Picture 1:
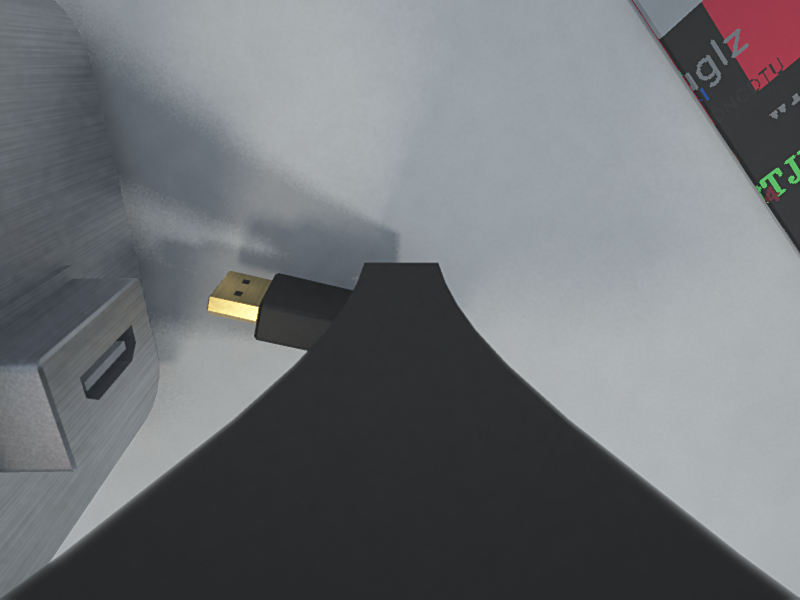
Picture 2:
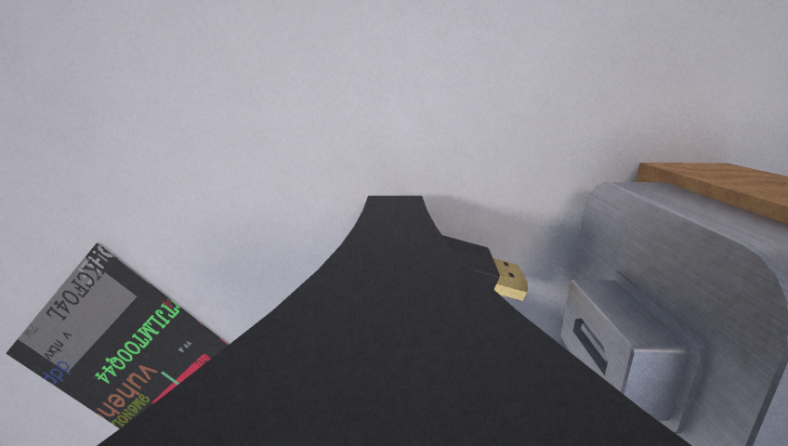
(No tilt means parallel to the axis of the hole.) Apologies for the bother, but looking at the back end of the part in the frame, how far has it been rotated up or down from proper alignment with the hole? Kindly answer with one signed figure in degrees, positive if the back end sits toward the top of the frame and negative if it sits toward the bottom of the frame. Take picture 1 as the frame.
-13°
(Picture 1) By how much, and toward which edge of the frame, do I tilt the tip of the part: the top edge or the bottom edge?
13° toward the bottom edge
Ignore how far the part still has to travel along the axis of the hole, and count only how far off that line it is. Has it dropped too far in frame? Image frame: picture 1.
No
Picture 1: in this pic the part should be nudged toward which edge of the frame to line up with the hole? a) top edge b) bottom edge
b
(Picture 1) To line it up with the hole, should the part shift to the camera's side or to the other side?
the camera's side
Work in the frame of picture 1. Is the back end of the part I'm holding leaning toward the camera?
No.
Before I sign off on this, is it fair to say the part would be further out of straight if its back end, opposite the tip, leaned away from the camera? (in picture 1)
Yes
